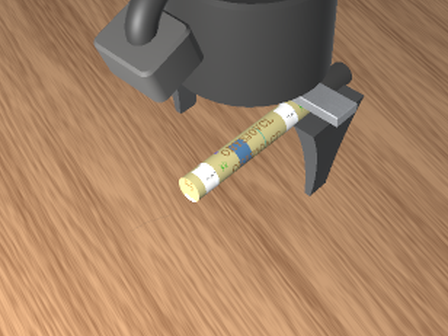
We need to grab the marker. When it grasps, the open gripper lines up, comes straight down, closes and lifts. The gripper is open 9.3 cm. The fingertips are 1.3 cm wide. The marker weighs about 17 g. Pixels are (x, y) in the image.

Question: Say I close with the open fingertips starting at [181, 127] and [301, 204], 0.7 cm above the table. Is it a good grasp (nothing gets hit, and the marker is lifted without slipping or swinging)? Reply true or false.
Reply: true
